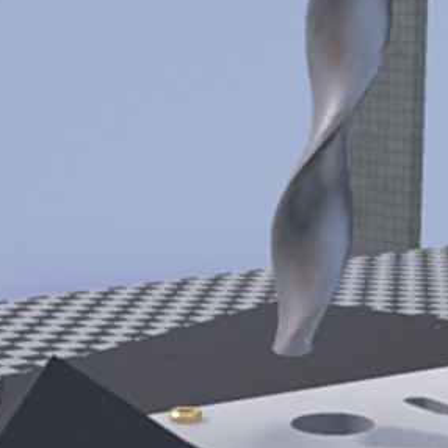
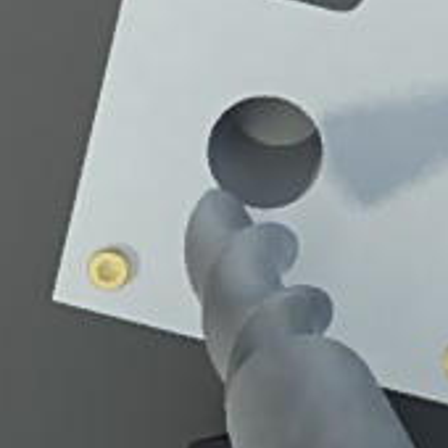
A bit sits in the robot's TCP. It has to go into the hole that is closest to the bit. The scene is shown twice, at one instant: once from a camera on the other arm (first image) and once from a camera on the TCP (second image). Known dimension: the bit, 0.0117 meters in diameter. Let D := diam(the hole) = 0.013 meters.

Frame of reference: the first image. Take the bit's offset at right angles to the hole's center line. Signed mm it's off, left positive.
6.0 mm
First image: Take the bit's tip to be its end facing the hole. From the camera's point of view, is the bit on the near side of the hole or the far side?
The near side.
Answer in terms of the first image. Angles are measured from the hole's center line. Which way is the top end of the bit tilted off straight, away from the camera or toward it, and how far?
Toward the camera, 2 degrees
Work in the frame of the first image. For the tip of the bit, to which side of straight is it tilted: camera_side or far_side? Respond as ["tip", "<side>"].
["tip", "far_side"]
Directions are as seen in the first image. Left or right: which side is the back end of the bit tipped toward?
Right
